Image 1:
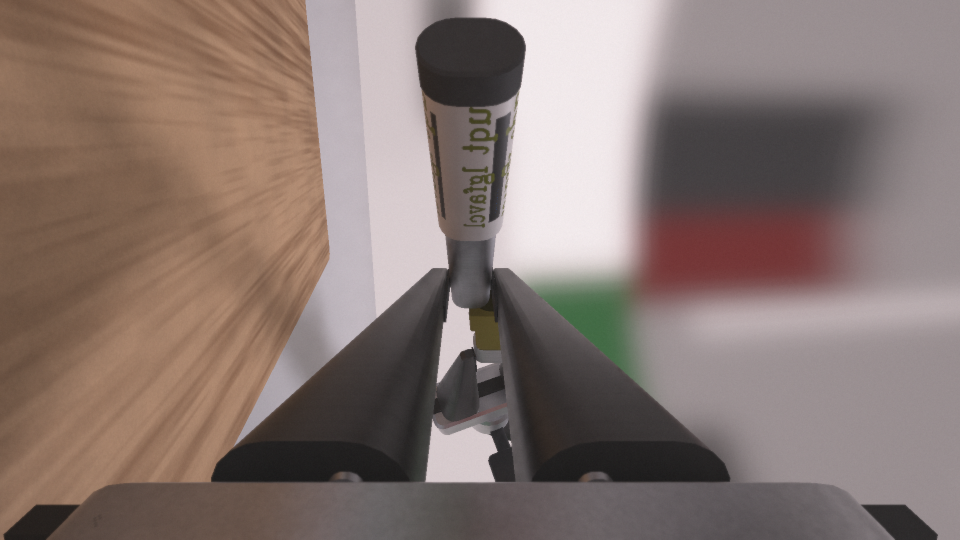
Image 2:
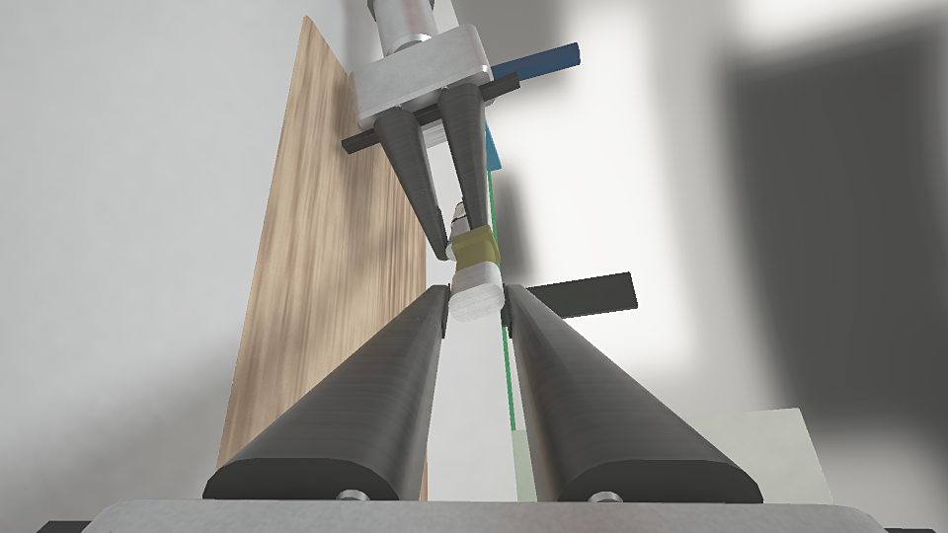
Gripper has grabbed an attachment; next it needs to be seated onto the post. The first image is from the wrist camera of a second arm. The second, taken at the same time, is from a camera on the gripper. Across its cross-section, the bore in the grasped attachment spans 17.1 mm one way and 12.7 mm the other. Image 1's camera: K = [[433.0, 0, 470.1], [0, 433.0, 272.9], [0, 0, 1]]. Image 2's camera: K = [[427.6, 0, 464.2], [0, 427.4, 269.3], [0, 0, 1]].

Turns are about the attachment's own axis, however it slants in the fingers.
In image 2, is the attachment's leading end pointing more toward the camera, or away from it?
Away
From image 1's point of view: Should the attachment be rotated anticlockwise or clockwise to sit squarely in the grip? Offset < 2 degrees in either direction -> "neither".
Anticlockwise
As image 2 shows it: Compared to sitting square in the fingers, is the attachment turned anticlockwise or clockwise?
Anticlockwise
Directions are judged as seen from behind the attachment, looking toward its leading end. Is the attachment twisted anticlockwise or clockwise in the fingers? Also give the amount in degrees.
20 degrees anticlockwise
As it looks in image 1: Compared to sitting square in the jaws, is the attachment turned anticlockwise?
No
